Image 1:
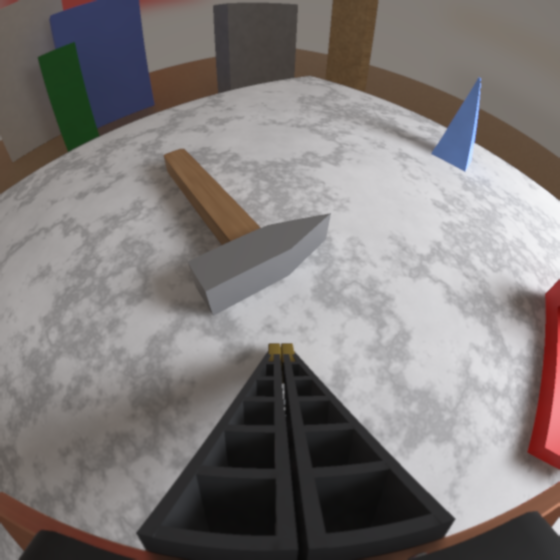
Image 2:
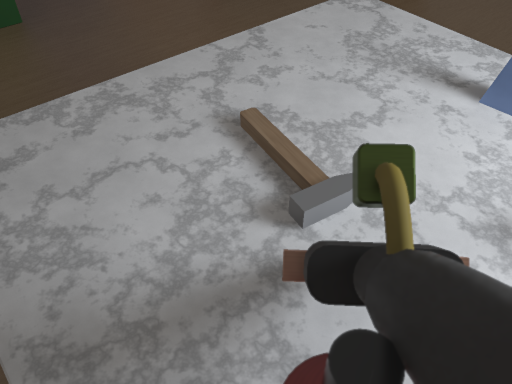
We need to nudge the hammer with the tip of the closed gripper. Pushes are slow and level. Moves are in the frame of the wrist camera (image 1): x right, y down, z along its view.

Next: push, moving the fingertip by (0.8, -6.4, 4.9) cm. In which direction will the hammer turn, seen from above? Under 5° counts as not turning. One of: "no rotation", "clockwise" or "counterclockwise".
counterclockwise
